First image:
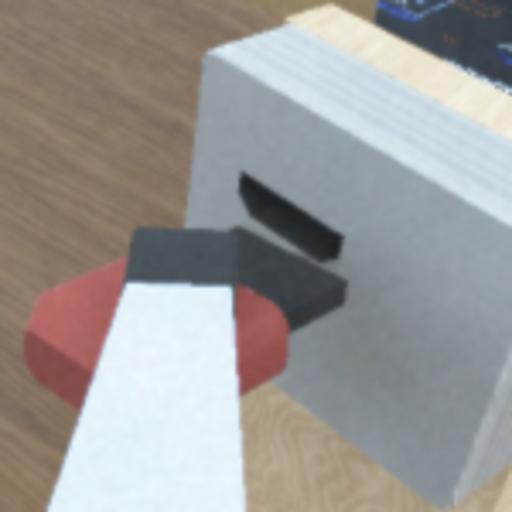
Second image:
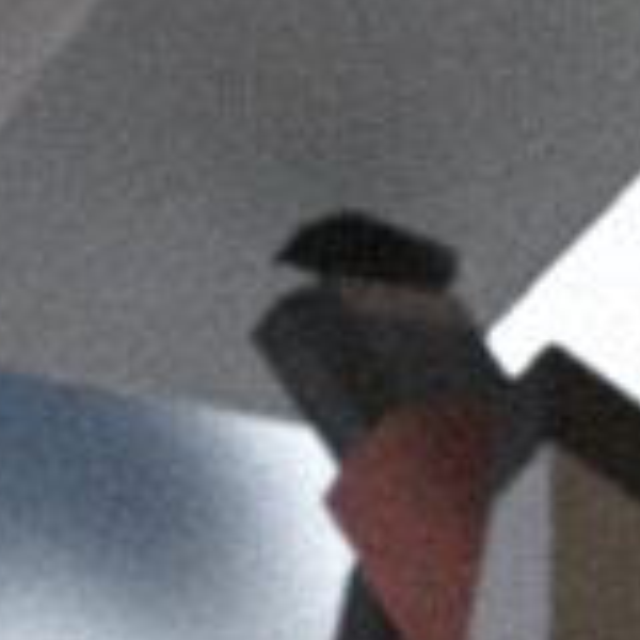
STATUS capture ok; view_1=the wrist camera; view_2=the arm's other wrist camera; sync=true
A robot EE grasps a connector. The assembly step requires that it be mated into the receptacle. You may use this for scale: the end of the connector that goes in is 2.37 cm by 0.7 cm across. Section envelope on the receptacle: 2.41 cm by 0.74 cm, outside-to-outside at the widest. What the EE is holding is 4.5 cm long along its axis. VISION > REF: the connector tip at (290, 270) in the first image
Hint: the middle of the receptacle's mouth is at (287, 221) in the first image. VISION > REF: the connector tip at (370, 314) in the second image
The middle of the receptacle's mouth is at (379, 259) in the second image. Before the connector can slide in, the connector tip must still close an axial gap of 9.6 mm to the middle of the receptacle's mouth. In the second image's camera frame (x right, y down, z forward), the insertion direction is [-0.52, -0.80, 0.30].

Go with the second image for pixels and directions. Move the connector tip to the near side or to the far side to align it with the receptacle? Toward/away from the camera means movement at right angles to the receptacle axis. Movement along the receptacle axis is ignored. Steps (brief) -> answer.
The second image: tip at (370, 314), receptacle at (379, 259)
The first image: tip at (290, 270), receptacle at (287, 221)
Let g be the gap along the axis, d the offset away from the second image's camera, and s the offset to the right in the second image
s ≈ -3.4 mm
In the second image it looks 3.2 mm out along the axis: 0.85 g + 0.53 d + 0.01 s = 3.2
In the first image it looks 7.4 mm across the axis (down is positive): -0.93 d + 0.38 s = 7.4
Solving: g = 9.6 mm, d = -9.3 mm
Answer: Far side

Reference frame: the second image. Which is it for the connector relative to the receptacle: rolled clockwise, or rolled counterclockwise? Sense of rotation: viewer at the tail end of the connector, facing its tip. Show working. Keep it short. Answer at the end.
Across its tip, its midline runs from (346, 344) to (393, 284)
Matched to the receptacle, that would run from (343, 343) to (397, 284)
So it's rolled about 8° counterclockwise
Answer: Counterclockwise
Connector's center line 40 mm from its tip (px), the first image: (96, 366)
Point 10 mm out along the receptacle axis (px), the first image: (245, 240)
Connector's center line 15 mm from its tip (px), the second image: (461, 448)
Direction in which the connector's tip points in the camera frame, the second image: [-0.52, -0.80, 0.30]
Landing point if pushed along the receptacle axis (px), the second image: (314, 232)
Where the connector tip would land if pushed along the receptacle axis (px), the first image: (330, 251)
